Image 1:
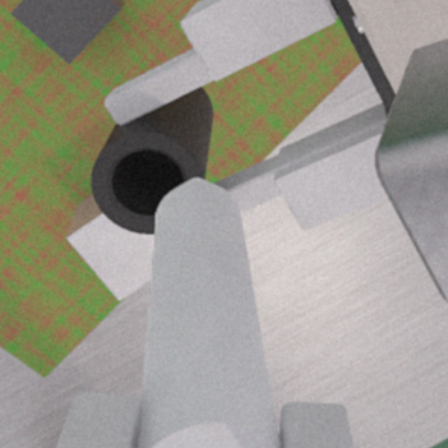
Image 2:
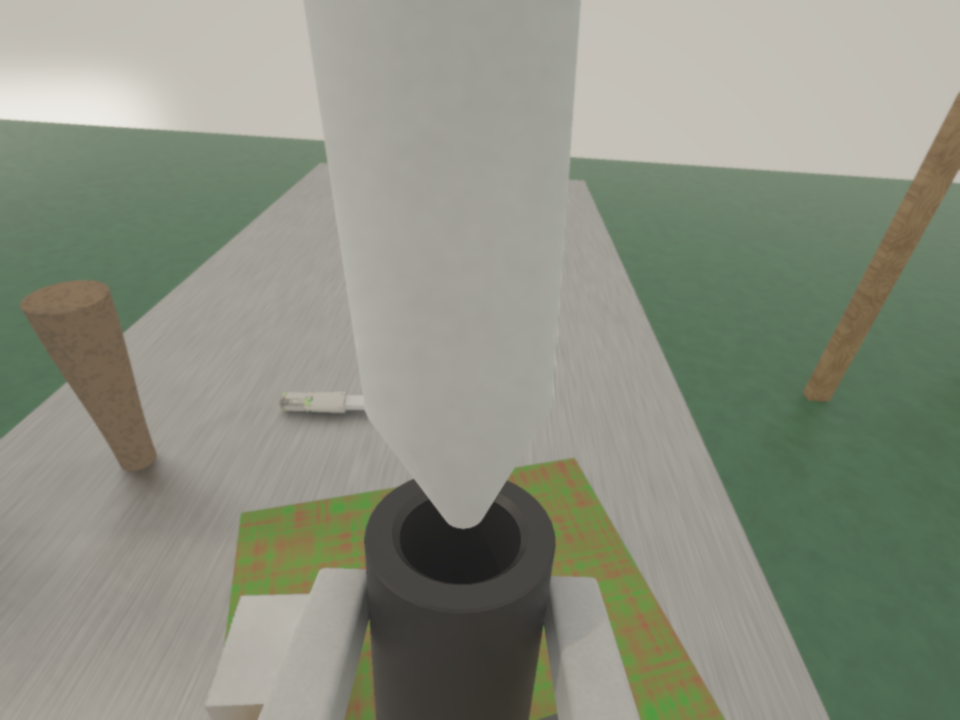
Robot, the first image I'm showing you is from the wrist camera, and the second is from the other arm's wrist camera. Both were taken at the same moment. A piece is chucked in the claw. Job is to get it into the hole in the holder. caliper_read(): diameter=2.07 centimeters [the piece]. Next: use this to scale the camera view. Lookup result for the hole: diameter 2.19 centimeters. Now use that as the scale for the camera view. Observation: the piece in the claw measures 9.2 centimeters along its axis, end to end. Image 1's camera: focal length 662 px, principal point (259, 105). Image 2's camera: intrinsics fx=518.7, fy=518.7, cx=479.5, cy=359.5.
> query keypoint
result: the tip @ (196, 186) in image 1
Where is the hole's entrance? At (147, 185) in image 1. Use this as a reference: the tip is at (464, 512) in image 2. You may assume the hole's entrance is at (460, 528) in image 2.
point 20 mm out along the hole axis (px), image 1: (137, 216)
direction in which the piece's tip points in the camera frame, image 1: [-0.11, -0.33, 0.94]
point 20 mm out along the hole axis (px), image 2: (465, 435)
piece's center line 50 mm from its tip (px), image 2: (446, 65)
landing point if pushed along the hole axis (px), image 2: (458, 624)
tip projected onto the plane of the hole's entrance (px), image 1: (201, 155)
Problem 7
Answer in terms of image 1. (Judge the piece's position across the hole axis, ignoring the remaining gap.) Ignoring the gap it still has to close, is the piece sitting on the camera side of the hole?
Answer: Yes
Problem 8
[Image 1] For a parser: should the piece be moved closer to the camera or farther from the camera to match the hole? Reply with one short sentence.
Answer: It should be moved farther from the camera.
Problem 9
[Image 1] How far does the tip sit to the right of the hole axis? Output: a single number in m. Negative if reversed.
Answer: 0.014
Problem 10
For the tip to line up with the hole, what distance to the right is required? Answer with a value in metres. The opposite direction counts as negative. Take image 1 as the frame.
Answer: -0.014
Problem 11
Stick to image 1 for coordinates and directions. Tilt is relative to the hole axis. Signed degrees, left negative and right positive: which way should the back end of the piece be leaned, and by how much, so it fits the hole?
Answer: -5°
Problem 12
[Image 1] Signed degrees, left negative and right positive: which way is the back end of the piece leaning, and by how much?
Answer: +5°
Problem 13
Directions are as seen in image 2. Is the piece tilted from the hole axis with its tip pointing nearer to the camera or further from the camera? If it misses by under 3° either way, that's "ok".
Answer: further
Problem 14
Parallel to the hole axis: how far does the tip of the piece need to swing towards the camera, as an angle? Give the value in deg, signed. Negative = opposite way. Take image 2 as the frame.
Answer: 4
